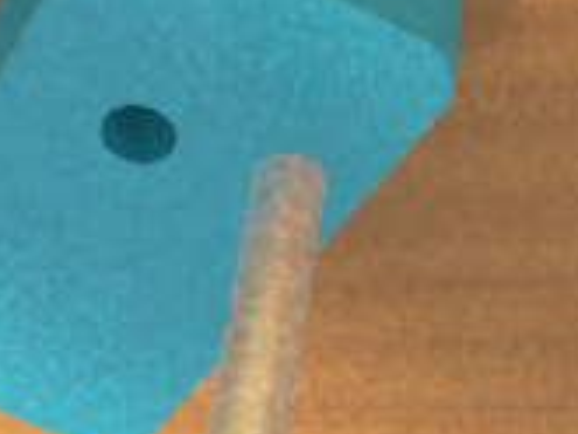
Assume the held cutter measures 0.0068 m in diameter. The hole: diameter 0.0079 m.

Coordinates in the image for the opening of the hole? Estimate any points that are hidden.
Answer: (138, 135)
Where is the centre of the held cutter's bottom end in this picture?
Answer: (290, 175)
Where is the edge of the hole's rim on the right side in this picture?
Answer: (176, 141)
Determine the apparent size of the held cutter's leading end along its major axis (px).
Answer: 58 px
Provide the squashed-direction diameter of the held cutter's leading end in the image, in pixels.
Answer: 42 px
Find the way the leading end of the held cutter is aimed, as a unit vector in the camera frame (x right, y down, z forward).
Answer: [0.20, -0.76, 0.62]
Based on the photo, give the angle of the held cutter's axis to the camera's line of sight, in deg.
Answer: 43°
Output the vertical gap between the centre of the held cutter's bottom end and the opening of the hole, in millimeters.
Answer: 8.2 mm
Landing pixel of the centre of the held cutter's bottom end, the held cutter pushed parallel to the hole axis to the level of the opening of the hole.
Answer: (299, 117)
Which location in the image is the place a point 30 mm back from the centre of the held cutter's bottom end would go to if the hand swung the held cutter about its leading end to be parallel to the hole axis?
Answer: (253, 421)
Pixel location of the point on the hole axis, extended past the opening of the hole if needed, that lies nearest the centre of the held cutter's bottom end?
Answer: (125, 191)
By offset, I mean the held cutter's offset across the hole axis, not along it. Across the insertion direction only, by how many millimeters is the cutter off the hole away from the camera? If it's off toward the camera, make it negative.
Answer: -6.1 mm
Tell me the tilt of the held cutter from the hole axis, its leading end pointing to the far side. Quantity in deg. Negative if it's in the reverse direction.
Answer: 0
